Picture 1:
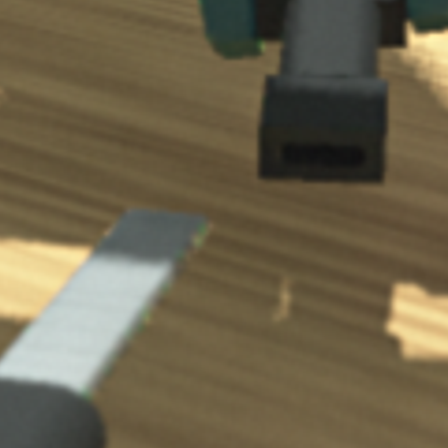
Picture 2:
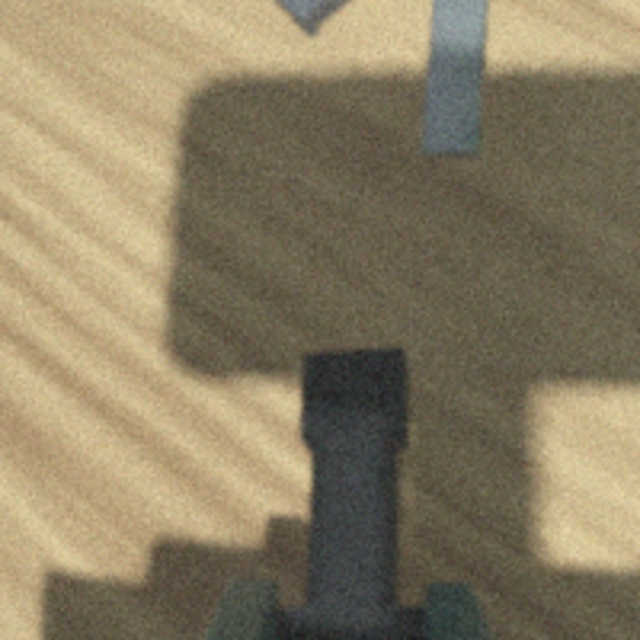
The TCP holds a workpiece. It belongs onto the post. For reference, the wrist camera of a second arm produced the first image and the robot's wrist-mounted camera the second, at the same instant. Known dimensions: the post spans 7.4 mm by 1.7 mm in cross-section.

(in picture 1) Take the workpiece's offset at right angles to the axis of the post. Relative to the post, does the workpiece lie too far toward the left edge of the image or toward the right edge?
It lies too far toward the right edge.

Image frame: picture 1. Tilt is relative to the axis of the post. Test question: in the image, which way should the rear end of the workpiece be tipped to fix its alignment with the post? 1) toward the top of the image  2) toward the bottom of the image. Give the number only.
2

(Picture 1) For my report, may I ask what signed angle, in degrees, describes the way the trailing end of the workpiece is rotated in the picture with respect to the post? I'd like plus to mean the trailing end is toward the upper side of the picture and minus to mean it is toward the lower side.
+13°

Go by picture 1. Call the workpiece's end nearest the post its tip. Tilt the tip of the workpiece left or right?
Left

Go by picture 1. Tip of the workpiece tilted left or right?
Right

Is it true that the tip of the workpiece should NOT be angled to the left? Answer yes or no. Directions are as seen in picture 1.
no
